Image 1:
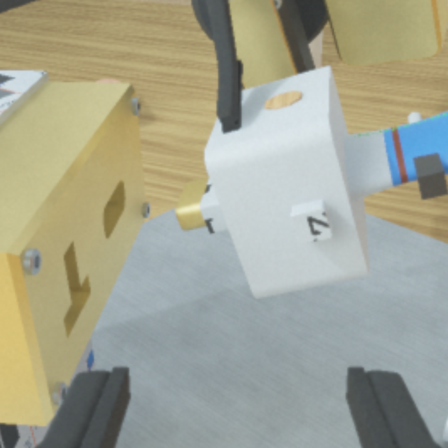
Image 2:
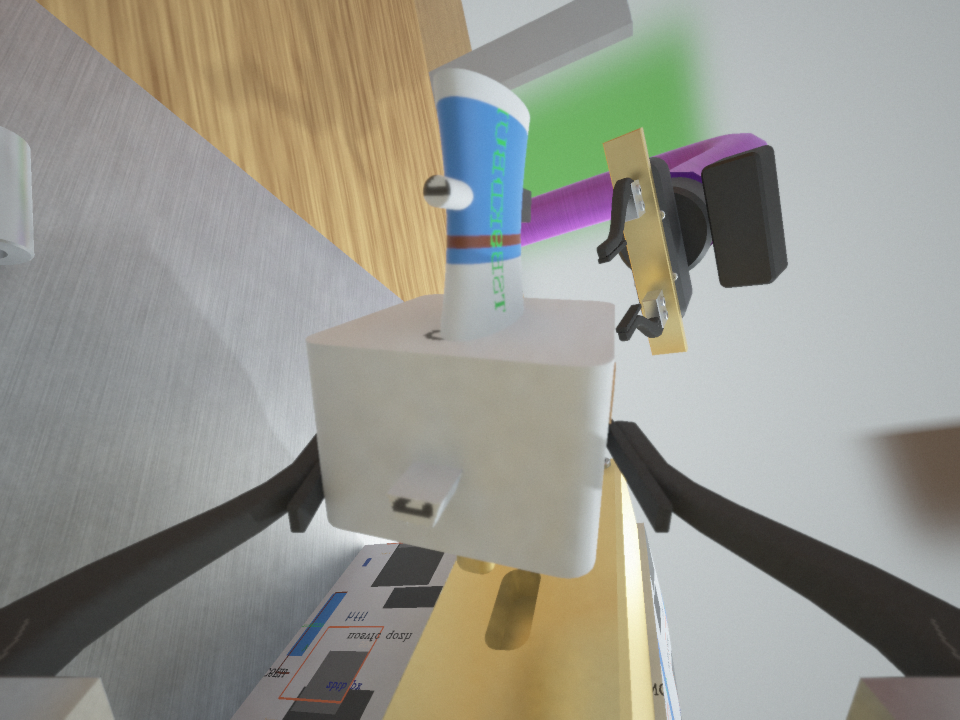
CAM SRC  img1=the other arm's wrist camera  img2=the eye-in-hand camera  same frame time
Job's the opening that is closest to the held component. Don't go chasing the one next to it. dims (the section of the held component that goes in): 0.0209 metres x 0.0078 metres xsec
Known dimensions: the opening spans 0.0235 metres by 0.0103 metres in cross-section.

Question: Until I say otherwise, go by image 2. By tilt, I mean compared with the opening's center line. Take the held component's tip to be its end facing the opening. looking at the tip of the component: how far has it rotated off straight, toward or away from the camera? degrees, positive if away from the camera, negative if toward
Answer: +8°
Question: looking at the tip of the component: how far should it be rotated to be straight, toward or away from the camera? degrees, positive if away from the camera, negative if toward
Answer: -8°
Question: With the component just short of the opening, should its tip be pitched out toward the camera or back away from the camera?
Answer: Out toward the camera
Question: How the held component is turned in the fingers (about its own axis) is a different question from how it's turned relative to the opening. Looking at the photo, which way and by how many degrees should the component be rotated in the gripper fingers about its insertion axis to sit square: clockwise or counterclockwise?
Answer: counterclockwise, 17°
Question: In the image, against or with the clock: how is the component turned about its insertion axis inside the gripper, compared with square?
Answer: with the clock
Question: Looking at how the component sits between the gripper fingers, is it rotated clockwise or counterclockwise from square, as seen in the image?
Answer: Clockwise
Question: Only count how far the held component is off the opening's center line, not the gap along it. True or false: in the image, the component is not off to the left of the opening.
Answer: False
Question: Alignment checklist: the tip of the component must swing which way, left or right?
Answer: right
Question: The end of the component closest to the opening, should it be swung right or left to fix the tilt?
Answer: It should be swung right.
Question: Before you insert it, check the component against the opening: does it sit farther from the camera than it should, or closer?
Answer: Closer
